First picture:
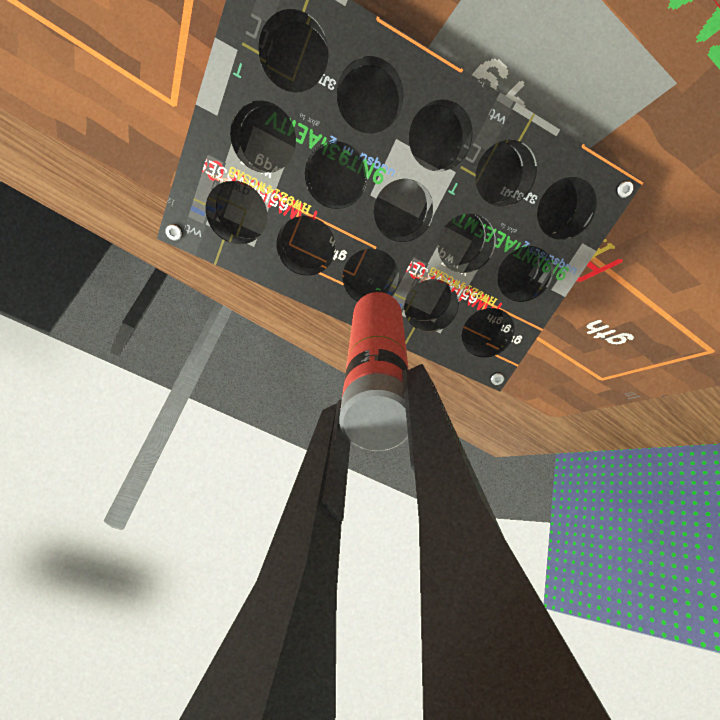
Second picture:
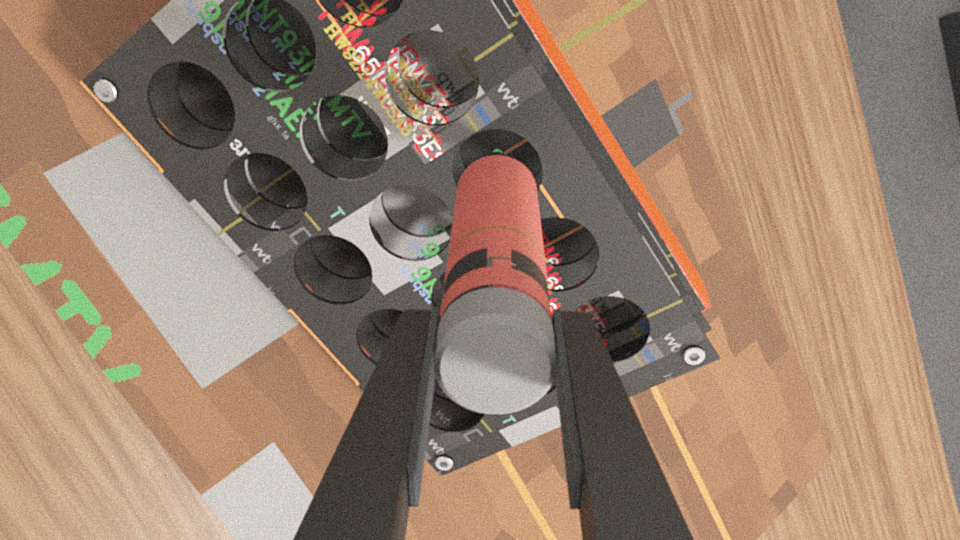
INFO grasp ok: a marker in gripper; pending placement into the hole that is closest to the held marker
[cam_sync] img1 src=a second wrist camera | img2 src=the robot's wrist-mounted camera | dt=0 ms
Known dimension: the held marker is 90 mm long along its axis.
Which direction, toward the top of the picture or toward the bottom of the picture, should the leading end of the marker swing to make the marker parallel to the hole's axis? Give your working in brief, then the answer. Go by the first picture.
Leading end at (377, 290)
50 mm back along its center line: (377, 344)
If it were straight, that would be at (388, 333)
The difference has a component of 11.3 px toward the bottom of the picture
At about 3.04 px/mm, that's 11.3 / 3.04 = 3.7 mm
Its back end leans asin(3.7 / 50) = 4° that way, so its leading end points toward the top of the picture
So: Down

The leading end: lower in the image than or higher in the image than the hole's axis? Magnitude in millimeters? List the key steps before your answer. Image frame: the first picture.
Leading end at (377, 290), hole at (370, 277)
Gap along the axis ≈ 1.1 mm
Pushed straight in, it lands at (377, 289)
Its miss has a component of 12.2 px toward the bottom of the picture
Scale that way ≈ 2.41 px/mm
Offset = 12.2 / 2.41 = 5.1 mm
So: Lower, 5.1 mm

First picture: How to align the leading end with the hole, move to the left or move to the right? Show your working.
Leading end at (377, 290), hole at (370, 277)
Gap along the axis ≈ 1.1 mm
Pushed straight in, it lands at (377, 289)
Its miss has a component of 6.9 px to the right
Scale that way ≈ 2.44 px/mm
Offset = 6.9 / 2.44 = 2.8 mm
So: Left
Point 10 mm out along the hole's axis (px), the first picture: (372, 283)
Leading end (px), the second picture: (497, 152)
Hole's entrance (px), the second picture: (497, 172)
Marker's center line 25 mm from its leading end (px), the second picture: (496, 190)
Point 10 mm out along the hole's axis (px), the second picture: (493, 188)
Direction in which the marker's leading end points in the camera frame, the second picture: [0.02, -0.48, 0.88]
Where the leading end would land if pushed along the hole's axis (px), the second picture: (497, 150)

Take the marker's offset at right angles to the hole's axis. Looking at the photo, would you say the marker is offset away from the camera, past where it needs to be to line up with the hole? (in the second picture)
No

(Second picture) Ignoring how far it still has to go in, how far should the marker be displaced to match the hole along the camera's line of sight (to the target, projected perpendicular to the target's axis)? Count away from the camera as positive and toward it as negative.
+5.7 mm
